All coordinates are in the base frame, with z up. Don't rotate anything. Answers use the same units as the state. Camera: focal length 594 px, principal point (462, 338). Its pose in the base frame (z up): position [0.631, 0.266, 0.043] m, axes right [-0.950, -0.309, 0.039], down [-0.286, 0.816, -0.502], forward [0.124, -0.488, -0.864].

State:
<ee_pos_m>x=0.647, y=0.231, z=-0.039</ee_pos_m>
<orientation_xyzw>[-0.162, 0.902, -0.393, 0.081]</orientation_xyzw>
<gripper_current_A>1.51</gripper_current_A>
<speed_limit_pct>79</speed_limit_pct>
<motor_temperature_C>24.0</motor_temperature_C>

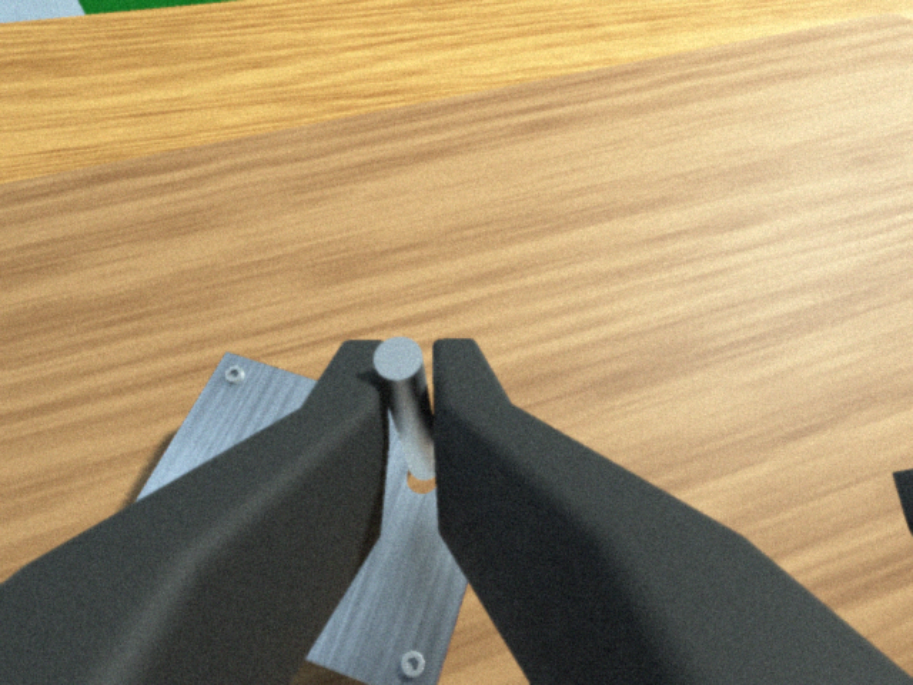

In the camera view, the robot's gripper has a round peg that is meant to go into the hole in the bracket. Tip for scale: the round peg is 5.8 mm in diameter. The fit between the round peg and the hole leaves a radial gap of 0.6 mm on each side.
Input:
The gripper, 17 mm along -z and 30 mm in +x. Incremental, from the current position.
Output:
x=0.030, y=0.000, z=-0.017
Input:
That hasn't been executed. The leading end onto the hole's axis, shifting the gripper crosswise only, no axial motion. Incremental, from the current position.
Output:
x=0.002, y=-0.004, z=0.000
